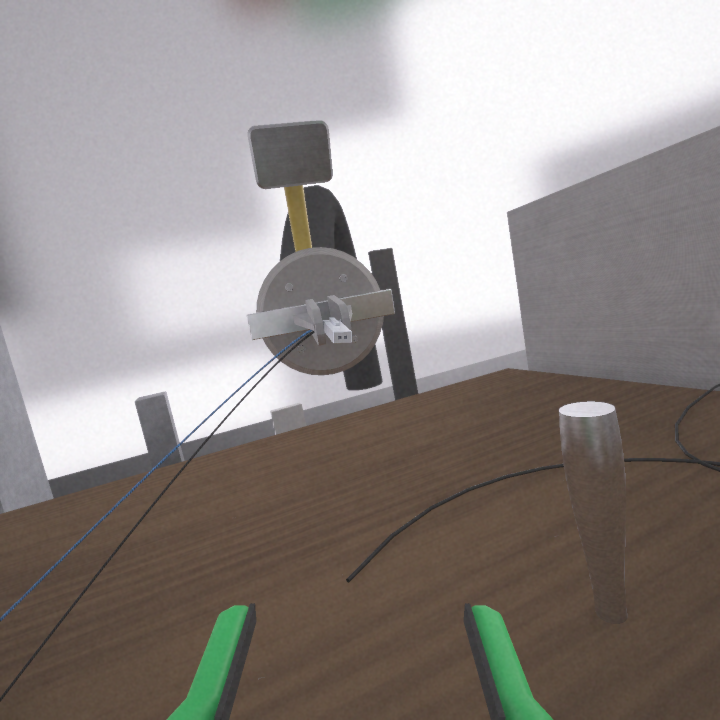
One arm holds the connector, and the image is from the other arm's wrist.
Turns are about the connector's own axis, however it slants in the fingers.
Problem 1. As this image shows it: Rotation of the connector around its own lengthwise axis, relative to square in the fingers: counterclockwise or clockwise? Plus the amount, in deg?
clockwise, 9°
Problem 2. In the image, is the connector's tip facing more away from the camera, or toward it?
toward
